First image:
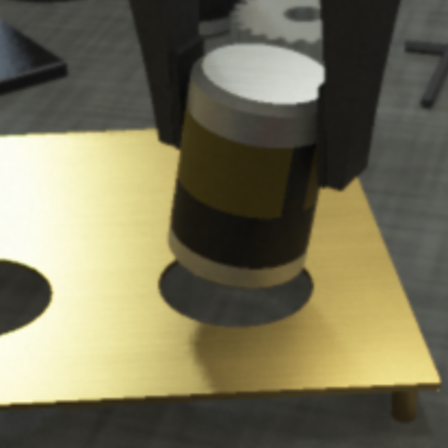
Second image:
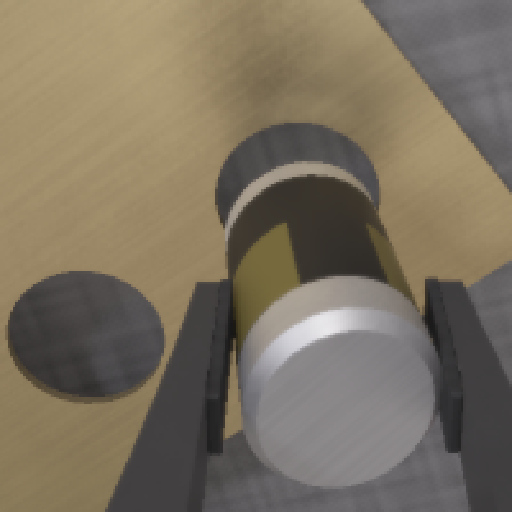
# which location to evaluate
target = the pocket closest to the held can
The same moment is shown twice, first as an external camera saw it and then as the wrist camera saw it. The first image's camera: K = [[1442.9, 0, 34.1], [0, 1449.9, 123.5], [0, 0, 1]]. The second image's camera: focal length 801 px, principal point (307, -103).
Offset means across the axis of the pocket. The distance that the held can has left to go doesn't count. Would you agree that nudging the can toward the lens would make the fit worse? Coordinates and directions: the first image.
Yes
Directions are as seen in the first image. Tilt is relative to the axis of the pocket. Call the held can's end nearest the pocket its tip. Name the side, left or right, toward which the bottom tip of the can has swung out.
left
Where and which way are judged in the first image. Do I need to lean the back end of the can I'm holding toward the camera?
No.
